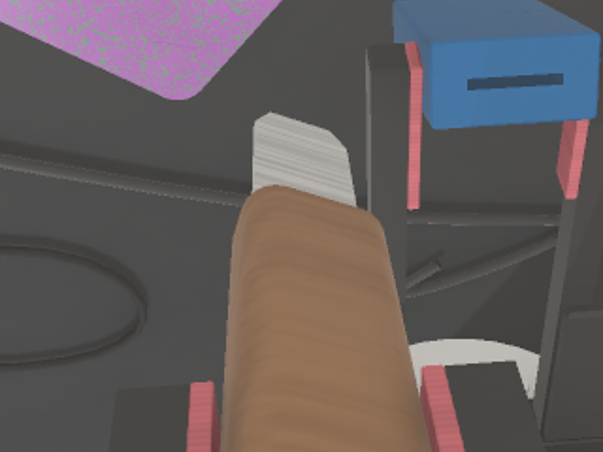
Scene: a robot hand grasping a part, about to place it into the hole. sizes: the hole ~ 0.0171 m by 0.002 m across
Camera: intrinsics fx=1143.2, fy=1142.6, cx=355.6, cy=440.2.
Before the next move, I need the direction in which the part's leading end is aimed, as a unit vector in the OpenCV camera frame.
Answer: [-0.07, -0.55, 0.83]
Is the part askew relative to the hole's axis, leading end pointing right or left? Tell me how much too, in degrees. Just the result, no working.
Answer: 0 deg
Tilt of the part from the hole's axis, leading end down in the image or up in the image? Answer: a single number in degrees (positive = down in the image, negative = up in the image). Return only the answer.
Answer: -6
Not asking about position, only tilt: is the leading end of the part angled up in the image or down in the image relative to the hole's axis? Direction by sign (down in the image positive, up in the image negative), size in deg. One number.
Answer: -6
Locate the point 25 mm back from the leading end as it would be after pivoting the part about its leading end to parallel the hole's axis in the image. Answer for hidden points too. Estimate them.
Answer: (304, 156)
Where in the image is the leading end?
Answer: (299, 122)
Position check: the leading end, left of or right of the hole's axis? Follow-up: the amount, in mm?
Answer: 38.2 mm left
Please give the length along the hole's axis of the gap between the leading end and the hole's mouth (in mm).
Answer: 0.3
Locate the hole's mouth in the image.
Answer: (515, 81)
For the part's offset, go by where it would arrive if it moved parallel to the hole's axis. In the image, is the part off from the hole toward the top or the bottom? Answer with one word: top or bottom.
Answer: bottom
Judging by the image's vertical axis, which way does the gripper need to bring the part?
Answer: Up
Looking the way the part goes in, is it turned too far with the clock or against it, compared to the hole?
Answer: With it
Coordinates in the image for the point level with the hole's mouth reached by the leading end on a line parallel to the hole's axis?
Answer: (299, 122)
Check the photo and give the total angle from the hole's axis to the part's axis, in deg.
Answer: 6
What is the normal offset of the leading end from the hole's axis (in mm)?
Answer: 38.7
